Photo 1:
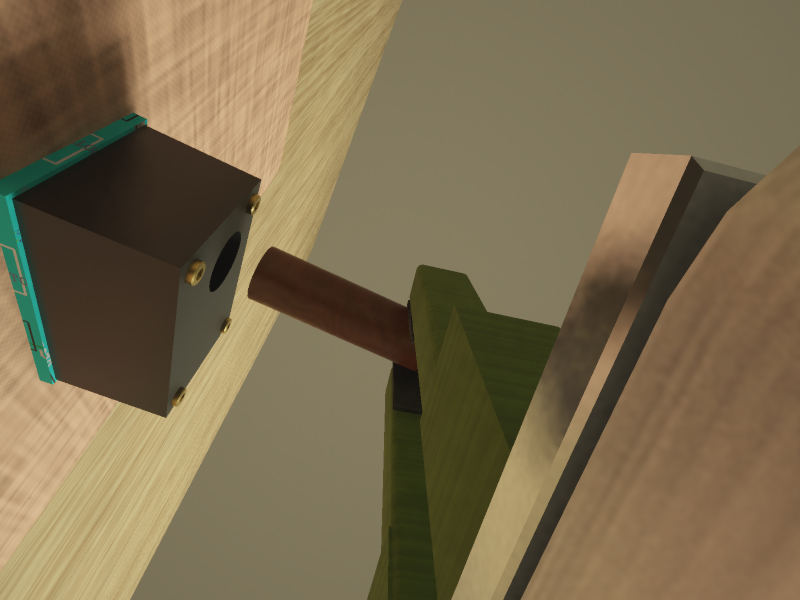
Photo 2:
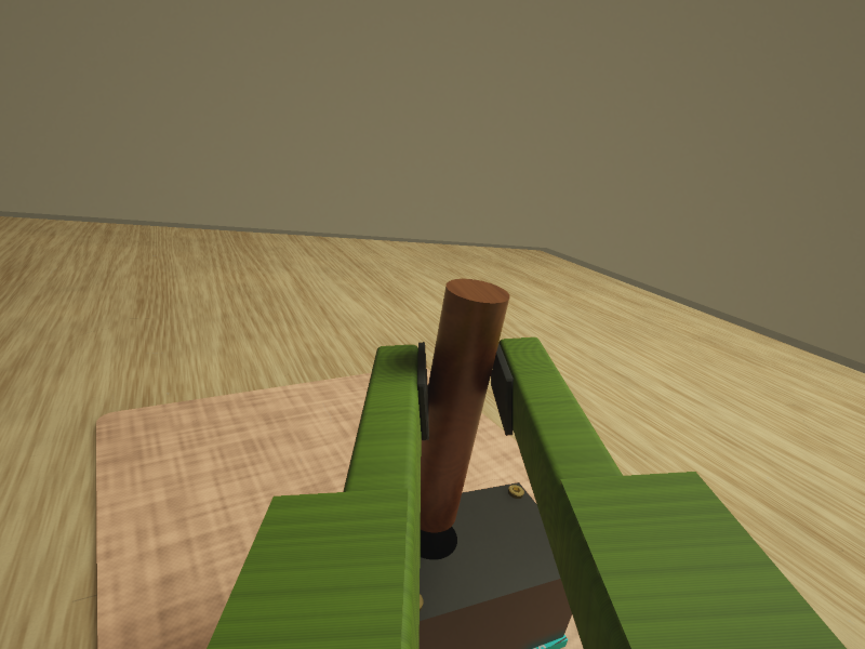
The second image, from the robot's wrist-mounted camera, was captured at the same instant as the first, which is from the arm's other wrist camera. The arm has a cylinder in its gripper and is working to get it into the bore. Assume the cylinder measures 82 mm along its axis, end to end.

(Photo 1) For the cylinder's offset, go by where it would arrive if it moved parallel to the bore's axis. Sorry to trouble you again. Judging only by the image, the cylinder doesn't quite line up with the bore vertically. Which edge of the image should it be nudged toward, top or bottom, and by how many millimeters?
Bottom, 1.2 mm
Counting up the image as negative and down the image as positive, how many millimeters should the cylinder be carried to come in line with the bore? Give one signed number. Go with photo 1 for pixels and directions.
+1.2 mm
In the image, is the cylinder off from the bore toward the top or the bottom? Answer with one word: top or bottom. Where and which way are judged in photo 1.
top
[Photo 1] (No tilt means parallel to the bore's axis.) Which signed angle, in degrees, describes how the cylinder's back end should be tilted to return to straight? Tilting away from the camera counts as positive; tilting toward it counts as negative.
+3.8°
